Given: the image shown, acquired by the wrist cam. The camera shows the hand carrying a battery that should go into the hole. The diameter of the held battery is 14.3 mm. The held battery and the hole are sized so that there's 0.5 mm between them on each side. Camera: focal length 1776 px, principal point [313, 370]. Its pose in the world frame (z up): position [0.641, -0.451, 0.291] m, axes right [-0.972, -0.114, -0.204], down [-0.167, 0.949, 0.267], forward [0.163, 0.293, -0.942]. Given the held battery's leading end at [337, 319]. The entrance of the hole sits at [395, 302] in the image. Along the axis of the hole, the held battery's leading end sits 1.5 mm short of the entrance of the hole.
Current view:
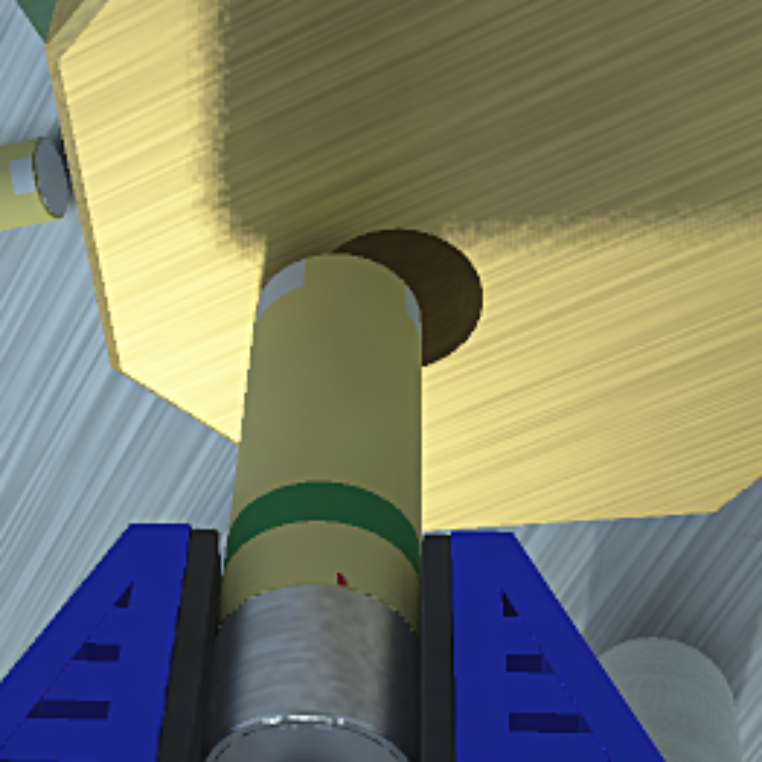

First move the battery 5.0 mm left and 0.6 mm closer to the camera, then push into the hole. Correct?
No. That move goes the wrong way. Swing the battery's back end 2.4 degrees right, pivoting on its tip. Shift the battery 5.0 mm right and 0.6 mm closer to the camera. Then slide it straight in.
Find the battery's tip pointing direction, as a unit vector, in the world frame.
[0.19, -0.37, -0.91]
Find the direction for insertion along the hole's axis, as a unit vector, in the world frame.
[0.23, -0.36, -0.90]
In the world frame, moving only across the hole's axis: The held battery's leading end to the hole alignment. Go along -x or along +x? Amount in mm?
4.8 mm -x
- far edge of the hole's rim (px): [396, 371]
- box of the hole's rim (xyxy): [307, 229, 483, 370]
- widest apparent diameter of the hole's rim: 177 px
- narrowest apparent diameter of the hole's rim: 141 px
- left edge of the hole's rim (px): [306, 305]
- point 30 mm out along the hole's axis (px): [407, 546]
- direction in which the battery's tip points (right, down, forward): [0.05, -0.62, 0.78]
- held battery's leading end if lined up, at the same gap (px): [395, 312]
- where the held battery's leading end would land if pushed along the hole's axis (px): [337, 309]
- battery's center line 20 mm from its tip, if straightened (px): [339, 476]
